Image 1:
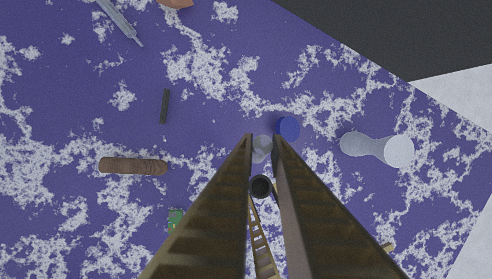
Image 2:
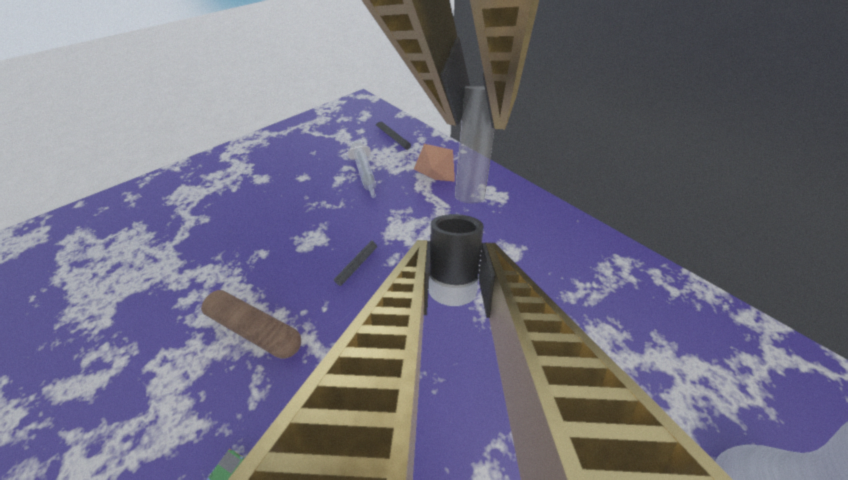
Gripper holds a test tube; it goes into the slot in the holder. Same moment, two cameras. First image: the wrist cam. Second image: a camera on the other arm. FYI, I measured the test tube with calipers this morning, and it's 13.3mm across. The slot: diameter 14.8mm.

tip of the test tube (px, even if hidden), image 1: [256, 156]
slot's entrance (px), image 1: [260, 186]
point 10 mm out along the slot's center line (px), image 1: [261, 185]
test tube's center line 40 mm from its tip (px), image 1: [262, 146]
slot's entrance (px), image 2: [457, 224]
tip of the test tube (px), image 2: [469, 198]
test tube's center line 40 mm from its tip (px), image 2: [480, 101]
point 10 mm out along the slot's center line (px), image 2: [458, 199]
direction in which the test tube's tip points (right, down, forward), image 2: [-0.04, 0.87, 0.49]
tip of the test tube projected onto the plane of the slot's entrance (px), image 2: [469, 202]
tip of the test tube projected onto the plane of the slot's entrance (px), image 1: [256, 156]

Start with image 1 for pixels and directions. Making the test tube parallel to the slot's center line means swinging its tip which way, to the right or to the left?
right

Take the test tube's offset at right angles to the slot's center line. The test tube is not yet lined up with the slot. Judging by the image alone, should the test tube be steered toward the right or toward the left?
Toward the right

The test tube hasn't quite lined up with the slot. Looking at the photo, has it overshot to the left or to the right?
It has overshot to the left.

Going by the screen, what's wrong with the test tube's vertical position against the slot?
It's high

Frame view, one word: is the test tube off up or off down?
up

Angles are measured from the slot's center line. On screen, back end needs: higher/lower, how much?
Higher, 2°
